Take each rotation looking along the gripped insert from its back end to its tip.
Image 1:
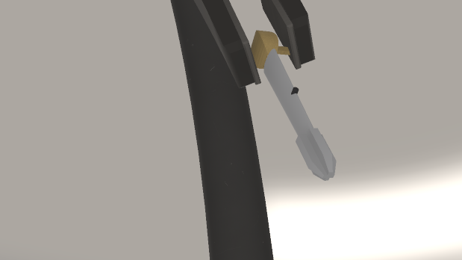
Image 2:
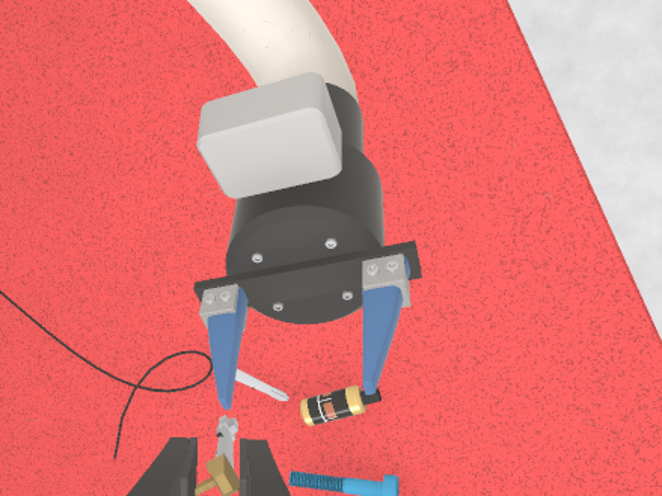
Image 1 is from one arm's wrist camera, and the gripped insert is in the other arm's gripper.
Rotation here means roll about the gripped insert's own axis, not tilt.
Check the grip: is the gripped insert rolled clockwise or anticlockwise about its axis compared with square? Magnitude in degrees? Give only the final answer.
30 degrees anticlockwise
